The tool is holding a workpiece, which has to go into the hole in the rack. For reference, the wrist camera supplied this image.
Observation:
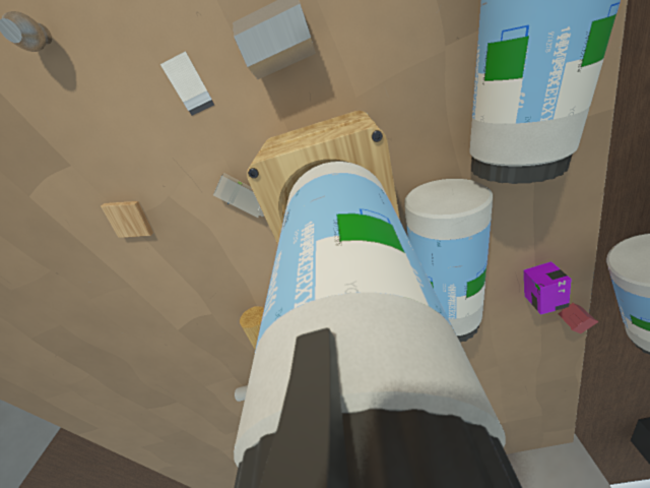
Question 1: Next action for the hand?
Move the workpiece 4.9 mm left and 3.6 mm away from the camera. Then push it straight in.
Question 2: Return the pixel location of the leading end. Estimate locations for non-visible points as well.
(337, 209)
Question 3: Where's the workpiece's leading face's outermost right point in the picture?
(383, 205)
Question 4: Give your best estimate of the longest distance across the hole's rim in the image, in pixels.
96 px
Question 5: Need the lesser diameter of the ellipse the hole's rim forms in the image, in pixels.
86 px
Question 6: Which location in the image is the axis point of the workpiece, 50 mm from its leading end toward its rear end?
(342, 256)
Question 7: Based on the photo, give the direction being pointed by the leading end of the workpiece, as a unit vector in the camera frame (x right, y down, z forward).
[-0.02, -0.56, 0.83]
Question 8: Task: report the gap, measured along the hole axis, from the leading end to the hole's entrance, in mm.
7.7 mm
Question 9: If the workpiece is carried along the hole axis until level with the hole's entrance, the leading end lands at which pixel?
(336, 204)
